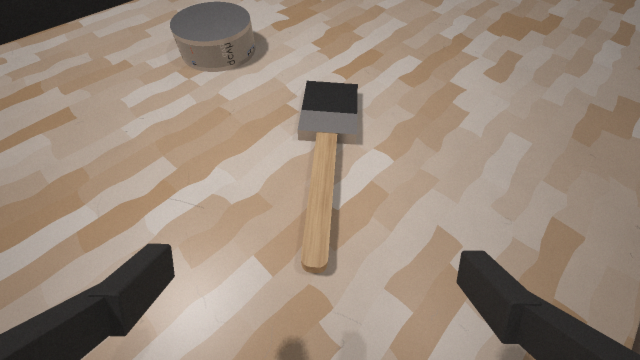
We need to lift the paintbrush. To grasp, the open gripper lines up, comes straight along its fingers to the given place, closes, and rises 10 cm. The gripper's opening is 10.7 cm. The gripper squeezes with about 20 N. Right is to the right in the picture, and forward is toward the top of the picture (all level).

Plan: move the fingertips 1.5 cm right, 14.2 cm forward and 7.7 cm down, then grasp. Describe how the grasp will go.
It's held firmly, and lifts cleanly.

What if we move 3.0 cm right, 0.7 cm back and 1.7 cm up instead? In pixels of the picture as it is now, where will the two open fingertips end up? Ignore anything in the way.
(243, 265) and (582, 272)

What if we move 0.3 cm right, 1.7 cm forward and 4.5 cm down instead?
(221, 258) and (420, 262)
